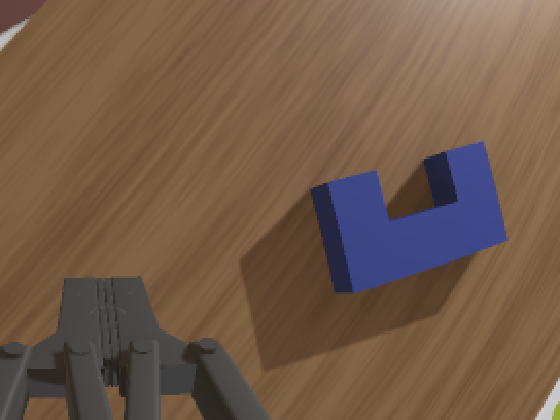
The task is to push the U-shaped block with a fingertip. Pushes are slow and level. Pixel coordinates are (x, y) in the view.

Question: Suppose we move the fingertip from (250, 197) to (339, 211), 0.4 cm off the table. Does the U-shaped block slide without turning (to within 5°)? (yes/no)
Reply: yes
